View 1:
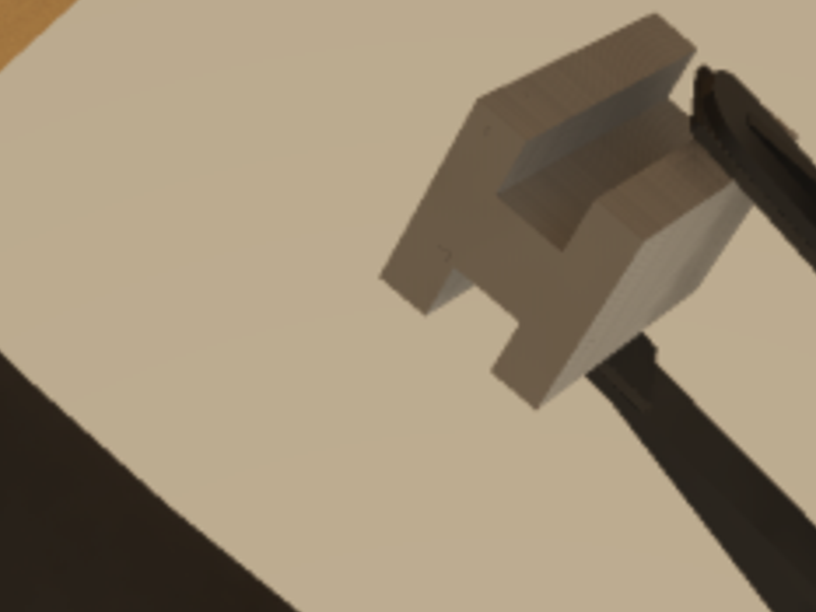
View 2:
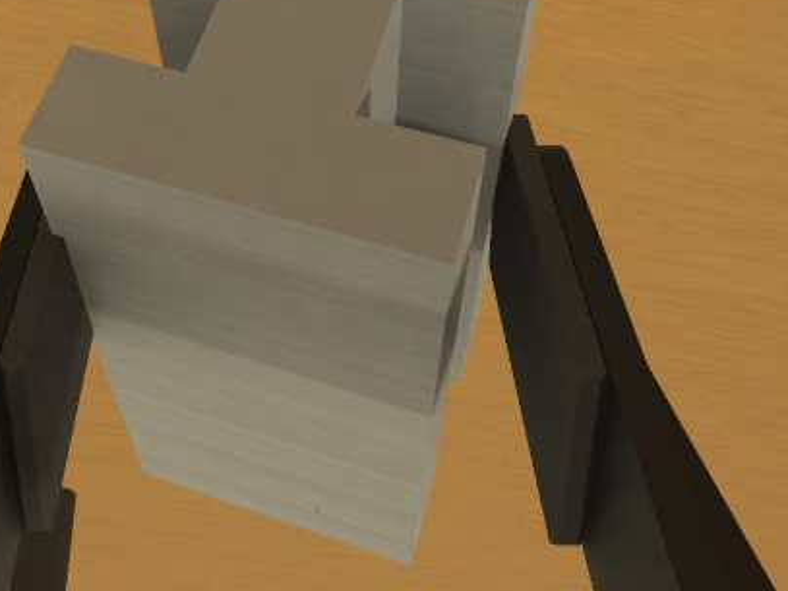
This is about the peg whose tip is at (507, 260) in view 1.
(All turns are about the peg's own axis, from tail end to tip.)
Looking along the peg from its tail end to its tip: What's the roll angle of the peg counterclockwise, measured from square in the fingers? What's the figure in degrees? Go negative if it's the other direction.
-18
